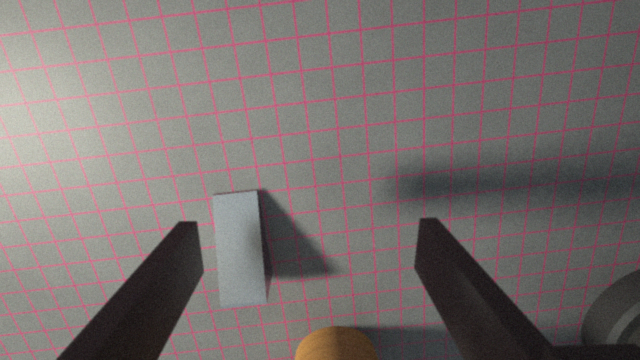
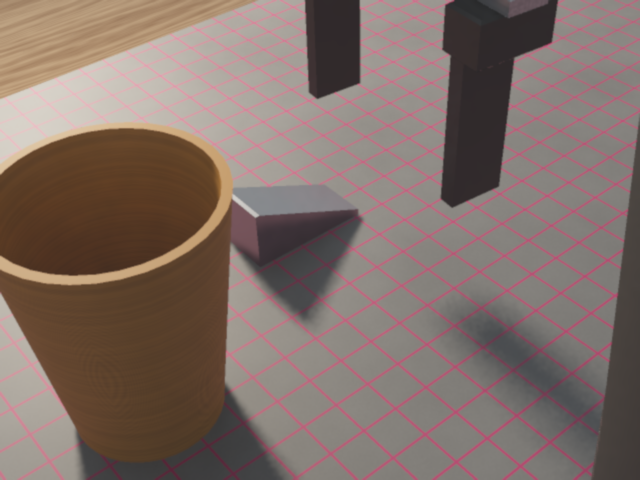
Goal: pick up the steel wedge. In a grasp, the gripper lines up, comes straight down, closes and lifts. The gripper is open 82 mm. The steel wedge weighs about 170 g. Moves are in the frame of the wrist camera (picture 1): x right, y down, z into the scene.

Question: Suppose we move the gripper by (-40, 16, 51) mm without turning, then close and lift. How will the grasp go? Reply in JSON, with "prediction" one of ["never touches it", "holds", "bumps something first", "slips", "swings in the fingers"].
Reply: {"prediction": "holds"}
